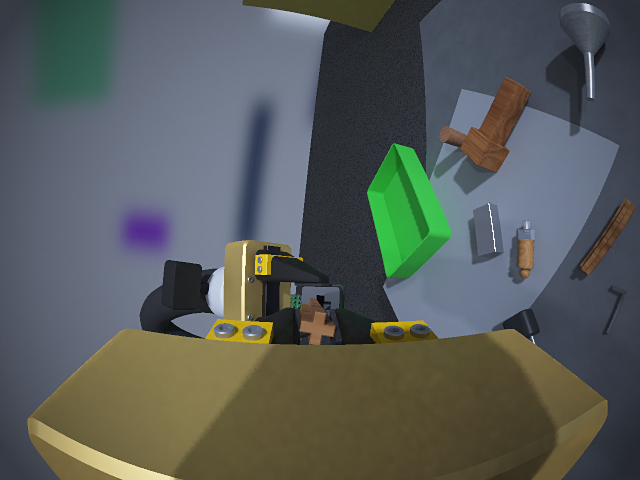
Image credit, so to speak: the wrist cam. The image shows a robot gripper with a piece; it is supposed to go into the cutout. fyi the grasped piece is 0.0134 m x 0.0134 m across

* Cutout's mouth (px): (320, 305)
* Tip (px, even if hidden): (310, 308)
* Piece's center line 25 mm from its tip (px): (312, 312)
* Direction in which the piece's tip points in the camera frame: [-0.07, 0.14, 0.99]
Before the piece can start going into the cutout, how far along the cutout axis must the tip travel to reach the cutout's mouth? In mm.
Unclear from nearly end-on: roughly 10 to 31 mm. A side view would settle it.
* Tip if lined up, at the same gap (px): (316, 308)
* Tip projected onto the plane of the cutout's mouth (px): (315, 305)
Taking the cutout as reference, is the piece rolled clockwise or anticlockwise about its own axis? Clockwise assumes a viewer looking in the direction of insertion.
Clockwise
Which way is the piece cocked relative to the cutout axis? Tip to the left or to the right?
Left
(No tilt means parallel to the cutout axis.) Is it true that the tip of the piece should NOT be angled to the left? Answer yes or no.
yes
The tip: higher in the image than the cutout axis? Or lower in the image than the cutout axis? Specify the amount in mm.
0.0 mm
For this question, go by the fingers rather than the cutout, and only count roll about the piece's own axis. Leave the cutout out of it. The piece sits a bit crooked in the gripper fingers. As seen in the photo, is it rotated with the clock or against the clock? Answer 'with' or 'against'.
with
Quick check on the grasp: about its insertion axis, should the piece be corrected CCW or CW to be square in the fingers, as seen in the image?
CCW
